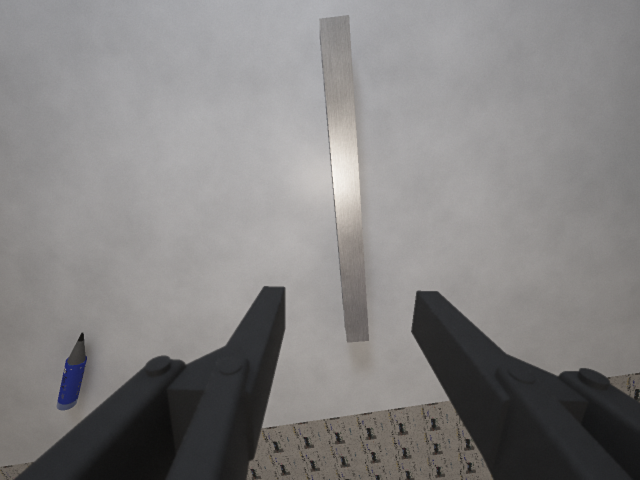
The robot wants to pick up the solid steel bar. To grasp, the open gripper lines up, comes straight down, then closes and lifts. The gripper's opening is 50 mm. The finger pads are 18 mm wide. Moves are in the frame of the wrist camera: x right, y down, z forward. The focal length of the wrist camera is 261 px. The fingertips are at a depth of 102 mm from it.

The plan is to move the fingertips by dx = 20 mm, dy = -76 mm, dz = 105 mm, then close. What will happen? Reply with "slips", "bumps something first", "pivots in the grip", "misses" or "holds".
holds

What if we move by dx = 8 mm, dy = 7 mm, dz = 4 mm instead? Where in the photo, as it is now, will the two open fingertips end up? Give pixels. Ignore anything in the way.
(305, 324) and (429, 327)

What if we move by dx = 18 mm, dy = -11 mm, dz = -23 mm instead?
(334, 292) and (499, 297)

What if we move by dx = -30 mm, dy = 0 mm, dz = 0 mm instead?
(207, 308) and (336, 312)

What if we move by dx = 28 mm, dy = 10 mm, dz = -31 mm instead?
(373, 374) and (559, 379)
